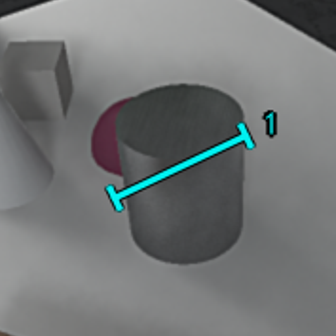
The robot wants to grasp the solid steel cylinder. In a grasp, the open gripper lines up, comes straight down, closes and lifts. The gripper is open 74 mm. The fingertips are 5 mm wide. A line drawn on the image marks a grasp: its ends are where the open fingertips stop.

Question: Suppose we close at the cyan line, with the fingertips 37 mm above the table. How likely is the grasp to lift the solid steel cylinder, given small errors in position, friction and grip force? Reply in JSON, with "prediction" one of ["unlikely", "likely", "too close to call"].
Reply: {"prediction": "likely"}
